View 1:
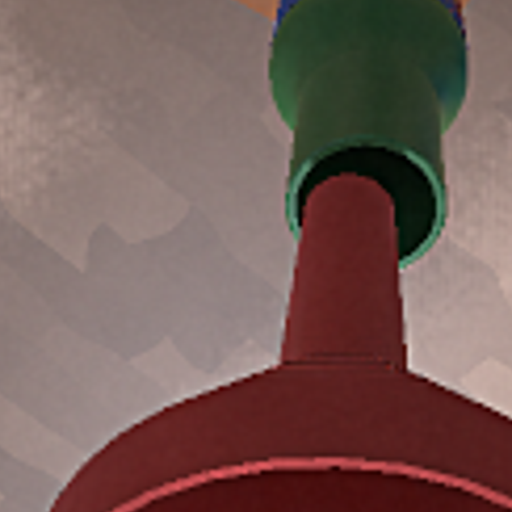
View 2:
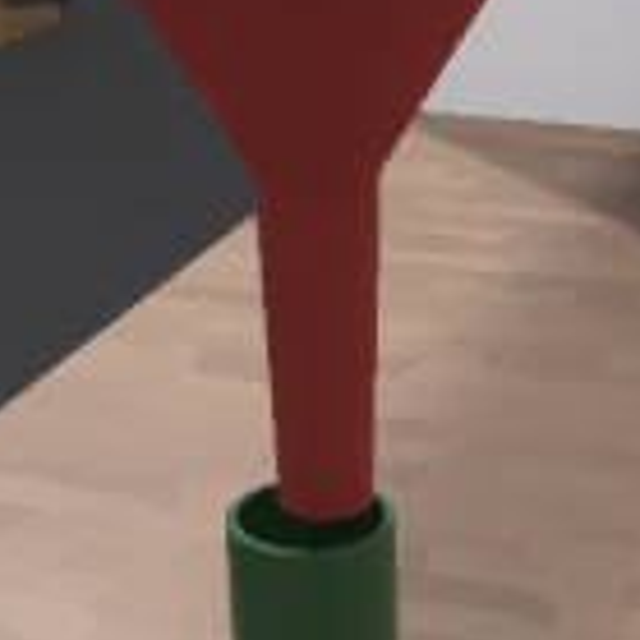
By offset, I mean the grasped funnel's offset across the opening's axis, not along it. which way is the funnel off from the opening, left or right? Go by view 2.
right

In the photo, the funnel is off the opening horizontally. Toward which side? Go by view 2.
The right side

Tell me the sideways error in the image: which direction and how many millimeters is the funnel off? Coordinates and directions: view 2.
Right, 2.0 mm
